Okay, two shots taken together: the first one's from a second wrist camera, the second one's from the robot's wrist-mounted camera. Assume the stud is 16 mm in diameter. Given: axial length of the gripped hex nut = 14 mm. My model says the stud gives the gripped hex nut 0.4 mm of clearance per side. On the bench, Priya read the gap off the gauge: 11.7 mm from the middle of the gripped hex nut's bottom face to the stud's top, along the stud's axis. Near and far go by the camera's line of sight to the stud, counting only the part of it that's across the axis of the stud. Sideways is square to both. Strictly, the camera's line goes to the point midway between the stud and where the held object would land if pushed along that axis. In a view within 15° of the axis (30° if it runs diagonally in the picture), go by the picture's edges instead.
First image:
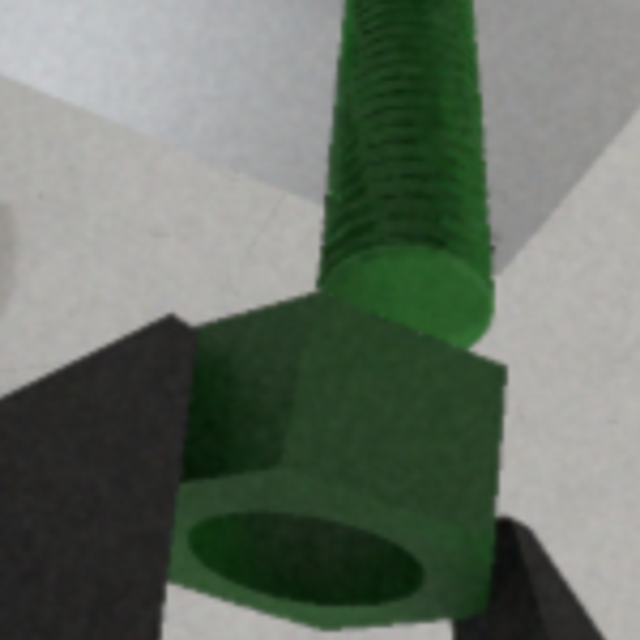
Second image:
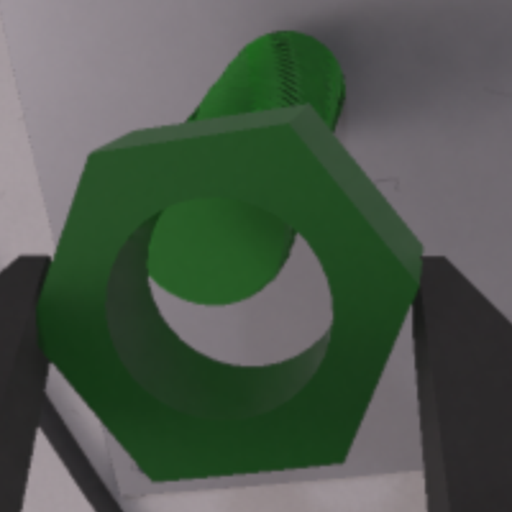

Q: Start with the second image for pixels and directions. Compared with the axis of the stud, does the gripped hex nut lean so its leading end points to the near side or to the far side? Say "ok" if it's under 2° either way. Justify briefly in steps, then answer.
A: If it were straight, the gripped hex nut would be seen about 24° from end-on
It's seen about 16° from end-on
Its tail end leans 24 - 16 = 8° to the near side, so its leading end points to the far side
Final answer: far side
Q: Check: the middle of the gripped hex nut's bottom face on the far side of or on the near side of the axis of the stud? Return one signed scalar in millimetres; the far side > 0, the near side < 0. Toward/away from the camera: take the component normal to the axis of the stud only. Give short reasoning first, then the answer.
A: The second image: leading end at (246, 269), stud at (206, 231)
The first image: leading end at (335, 403), stud at (404, 315)
Let g be the gap along the axis, d the offset away from the second image's camera, and s the offset to the right in the second image
s ≈ 4.6 mm
In the second image it looks 1.1 mm out along the axis: 0.39 g + 0.92 d - 0.04 s = 1.1
In the first image it looks 6.9 mm out along the axis: 0.74 g - 0.3 d - 0.6 s = 6.9
Solving: g = 11.6 mm, d = -3.5 mm
Final answer: -3.5
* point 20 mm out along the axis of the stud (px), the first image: (399, 513)
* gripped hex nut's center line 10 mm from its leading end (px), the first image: (313, 519)
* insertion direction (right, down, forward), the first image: [0.06, -0.59, 0.80]
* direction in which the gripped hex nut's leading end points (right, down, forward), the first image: [0.16, -0.67, 0.72]
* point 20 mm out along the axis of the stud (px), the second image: (158, 318)
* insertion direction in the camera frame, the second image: [0.12, -0.30, 0.95]
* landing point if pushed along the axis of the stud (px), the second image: (267, 221)
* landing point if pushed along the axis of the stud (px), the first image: (343, 293)
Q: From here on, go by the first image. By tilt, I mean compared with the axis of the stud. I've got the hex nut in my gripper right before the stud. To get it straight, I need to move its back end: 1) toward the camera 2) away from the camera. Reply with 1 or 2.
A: 1
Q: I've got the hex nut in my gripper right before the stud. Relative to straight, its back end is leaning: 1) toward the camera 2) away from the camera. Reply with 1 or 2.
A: 2
